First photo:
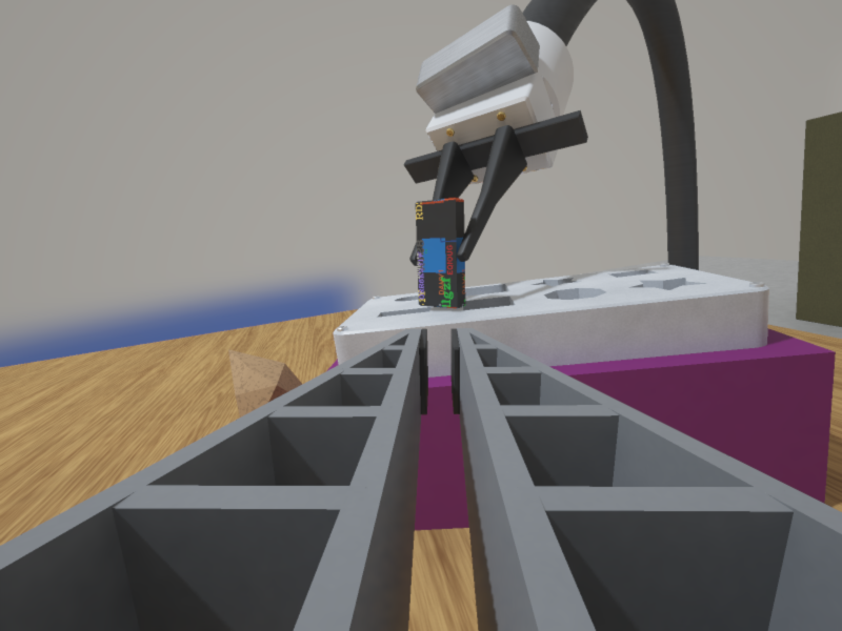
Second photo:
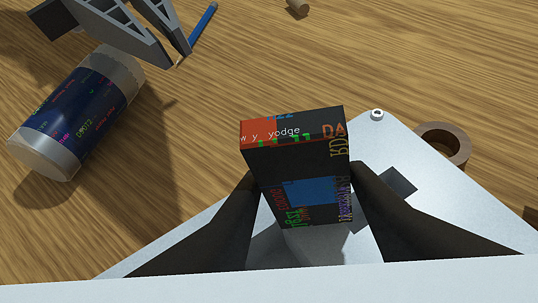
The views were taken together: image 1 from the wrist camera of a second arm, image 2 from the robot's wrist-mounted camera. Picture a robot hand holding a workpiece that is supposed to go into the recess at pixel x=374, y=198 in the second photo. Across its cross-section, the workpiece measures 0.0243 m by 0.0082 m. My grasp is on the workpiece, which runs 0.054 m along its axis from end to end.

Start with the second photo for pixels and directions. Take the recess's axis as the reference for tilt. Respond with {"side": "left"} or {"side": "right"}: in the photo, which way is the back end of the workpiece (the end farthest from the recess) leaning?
{"side": "left"}
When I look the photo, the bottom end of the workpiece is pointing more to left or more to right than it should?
right
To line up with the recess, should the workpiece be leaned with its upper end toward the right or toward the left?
Its upper end should be leaned toward the right.
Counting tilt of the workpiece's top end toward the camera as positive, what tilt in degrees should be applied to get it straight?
-5°
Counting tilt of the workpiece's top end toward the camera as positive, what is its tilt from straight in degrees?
5°
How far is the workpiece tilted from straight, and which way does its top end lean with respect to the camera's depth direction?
5 degrees, top end toward the camera
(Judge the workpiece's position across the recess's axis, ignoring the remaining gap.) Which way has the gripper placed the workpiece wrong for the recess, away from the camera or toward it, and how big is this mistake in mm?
Toward the camera, 9.0 mm.
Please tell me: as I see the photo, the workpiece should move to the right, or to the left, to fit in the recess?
To the right
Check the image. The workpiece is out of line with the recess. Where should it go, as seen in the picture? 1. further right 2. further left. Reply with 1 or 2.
1
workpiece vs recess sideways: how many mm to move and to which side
20.1 mm, right
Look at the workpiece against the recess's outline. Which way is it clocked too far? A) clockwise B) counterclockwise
A
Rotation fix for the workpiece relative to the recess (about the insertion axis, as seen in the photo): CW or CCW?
CCW
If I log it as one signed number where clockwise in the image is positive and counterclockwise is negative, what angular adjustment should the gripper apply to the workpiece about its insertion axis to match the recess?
-31°
